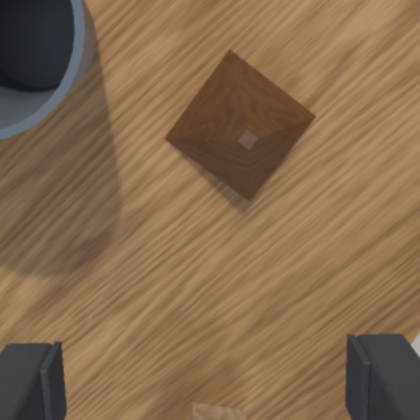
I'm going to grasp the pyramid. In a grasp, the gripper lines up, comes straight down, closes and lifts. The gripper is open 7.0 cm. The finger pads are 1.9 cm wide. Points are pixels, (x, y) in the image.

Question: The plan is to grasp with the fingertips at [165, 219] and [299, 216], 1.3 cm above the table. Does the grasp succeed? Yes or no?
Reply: No
